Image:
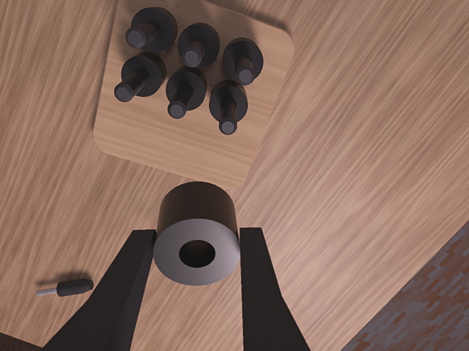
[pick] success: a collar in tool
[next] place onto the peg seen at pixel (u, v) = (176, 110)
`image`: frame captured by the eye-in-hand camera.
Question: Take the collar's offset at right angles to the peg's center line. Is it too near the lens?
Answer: No

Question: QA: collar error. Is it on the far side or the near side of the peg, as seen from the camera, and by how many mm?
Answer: Far side, 4.8 mm

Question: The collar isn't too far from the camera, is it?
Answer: Yes, it is.

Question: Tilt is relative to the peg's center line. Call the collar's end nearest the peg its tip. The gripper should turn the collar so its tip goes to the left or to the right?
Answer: So the tip goes to the right.

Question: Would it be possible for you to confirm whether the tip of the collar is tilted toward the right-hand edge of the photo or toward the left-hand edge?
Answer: It is tilted toward the left-hand edge.

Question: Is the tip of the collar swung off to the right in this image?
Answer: No.

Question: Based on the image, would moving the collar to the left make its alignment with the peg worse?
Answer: No

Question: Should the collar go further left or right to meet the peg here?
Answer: left

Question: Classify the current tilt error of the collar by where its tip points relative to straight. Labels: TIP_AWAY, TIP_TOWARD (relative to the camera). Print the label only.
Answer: TIP_TOWARD

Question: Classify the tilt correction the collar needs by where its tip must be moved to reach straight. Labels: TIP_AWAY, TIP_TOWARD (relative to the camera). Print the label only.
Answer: TIP_AWAY
